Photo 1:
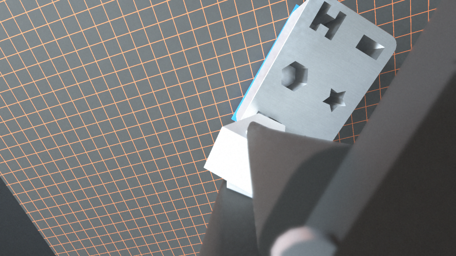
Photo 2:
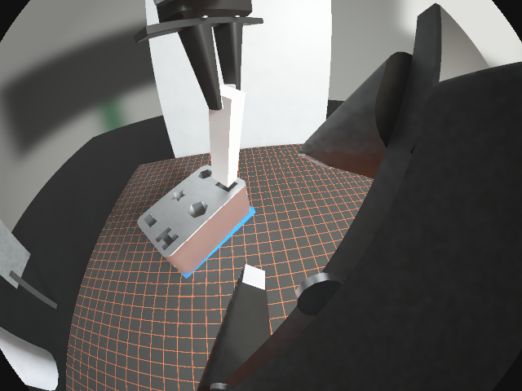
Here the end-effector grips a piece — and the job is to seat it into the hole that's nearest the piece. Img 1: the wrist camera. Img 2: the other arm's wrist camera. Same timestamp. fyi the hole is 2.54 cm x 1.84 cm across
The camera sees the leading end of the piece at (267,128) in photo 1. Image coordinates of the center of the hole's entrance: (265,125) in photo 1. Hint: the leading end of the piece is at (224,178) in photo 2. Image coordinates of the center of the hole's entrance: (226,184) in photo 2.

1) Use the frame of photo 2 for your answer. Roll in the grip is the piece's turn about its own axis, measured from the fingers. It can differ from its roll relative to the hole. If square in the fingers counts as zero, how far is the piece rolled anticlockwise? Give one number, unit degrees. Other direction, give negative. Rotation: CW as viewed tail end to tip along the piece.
0
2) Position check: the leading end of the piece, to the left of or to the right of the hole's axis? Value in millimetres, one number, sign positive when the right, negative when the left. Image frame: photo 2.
0
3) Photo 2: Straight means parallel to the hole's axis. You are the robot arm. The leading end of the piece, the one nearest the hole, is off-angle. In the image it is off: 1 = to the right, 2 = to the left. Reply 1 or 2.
2
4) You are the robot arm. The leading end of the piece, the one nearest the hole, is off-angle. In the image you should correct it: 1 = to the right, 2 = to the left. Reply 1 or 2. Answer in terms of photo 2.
1
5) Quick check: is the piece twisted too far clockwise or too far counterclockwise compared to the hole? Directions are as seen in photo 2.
counterclockwise
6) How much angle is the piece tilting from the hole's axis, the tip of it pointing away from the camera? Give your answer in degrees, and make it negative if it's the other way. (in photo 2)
14
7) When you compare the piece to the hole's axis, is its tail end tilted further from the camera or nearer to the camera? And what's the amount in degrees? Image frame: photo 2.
nearer, 14°
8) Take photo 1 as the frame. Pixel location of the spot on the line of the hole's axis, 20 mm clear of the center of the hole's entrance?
(269,131)
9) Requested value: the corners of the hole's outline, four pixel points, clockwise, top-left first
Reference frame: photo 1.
(258,110), (282,123), (271,140), (248,127)
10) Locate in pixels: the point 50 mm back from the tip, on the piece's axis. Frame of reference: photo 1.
(260,137)
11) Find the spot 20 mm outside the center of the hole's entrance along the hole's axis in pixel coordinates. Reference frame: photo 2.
(222,172)
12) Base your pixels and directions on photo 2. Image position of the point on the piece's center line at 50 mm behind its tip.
(224,148)
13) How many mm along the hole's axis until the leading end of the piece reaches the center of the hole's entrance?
10 mm
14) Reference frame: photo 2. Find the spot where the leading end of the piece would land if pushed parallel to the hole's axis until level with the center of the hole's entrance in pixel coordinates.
(226,184)
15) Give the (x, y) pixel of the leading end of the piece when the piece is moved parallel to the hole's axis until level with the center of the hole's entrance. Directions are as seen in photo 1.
(265,125)
